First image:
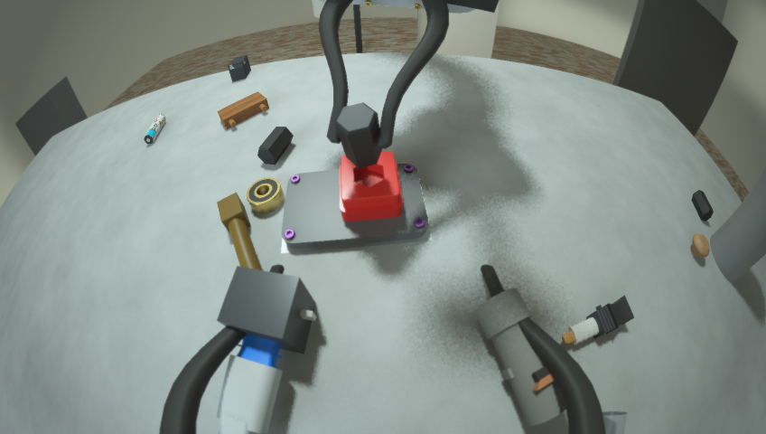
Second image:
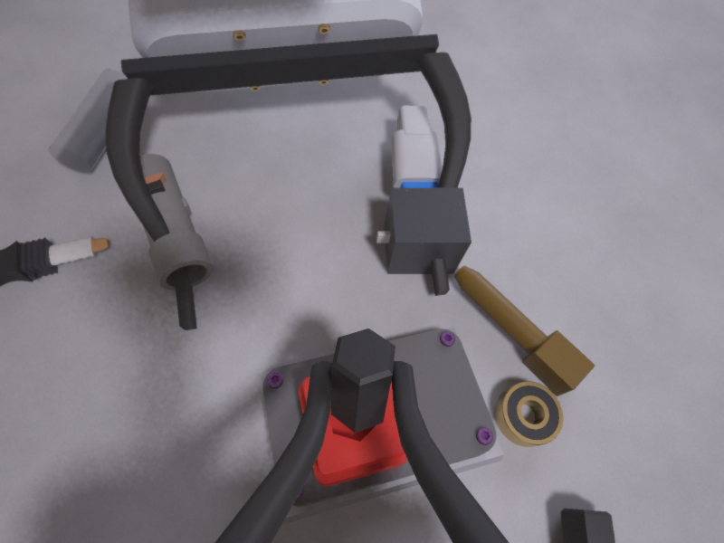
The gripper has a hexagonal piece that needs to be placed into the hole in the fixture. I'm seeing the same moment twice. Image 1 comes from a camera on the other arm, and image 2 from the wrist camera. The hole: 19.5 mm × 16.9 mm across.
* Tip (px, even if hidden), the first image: (364, 154)
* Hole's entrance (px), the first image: (368, 173)
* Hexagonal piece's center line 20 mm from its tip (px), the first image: (359, 131)
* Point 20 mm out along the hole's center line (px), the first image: (366, 146)
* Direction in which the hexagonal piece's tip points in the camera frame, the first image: [0.08, 0.35, 0.93]
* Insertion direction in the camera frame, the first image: [0.02, 0.55, 0.83]
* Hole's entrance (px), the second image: (353, 413)
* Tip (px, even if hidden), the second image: (359, 406)
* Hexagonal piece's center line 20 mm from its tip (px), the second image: (362, 373)
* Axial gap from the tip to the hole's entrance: 13.7 mm
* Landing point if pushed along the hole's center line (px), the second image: (357, 416)
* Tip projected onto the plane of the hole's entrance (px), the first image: (366, 171)
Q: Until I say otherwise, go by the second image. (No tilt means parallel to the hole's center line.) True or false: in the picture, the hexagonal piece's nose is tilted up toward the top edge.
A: False
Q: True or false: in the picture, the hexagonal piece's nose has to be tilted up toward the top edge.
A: True
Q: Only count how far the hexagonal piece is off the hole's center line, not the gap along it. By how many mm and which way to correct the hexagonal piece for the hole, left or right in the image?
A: 1.5 mm left
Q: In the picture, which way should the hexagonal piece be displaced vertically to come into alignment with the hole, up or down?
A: Up
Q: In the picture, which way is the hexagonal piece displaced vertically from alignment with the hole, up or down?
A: Down
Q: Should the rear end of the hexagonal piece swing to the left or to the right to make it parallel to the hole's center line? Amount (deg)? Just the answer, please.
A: 1 degree left
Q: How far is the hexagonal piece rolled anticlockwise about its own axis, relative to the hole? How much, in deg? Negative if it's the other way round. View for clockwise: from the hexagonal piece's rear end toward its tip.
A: -23
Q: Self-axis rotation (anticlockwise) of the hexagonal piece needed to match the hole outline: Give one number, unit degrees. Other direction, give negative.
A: 23
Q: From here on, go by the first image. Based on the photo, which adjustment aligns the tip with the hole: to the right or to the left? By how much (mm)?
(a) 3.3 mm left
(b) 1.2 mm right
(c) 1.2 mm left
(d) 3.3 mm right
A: b
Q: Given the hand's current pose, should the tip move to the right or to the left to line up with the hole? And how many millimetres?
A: 1.2 mm right
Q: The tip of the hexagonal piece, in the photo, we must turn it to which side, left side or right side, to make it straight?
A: left
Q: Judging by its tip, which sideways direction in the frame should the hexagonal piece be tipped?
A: Left
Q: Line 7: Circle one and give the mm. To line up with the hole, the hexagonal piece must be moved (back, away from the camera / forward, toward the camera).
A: Forward, toward the camera, 1.4 mm
